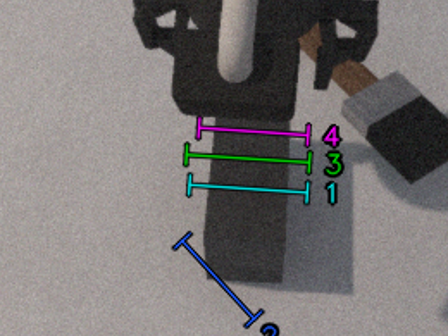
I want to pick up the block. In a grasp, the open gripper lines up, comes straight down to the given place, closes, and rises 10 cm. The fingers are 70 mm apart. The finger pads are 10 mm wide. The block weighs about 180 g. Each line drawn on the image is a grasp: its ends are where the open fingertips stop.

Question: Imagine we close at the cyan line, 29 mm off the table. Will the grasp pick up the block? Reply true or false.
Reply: true
